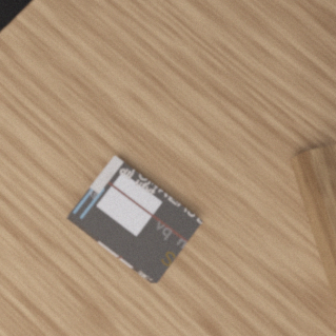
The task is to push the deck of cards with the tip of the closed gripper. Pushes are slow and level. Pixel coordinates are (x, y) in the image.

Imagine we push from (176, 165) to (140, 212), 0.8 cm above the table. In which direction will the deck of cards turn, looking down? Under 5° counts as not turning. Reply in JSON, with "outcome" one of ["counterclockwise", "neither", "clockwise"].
{"outcome": "neither"}
